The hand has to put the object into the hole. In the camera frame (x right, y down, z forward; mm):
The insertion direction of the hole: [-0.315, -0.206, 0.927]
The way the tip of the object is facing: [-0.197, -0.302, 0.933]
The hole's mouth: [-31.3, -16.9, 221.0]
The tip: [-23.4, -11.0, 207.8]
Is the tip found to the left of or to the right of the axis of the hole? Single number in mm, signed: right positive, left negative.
3
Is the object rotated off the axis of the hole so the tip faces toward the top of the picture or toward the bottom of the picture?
Up
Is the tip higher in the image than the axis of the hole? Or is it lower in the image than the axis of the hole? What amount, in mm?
Lower, 3 mm
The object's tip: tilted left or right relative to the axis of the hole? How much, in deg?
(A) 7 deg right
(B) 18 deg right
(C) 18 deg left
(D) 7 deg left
A
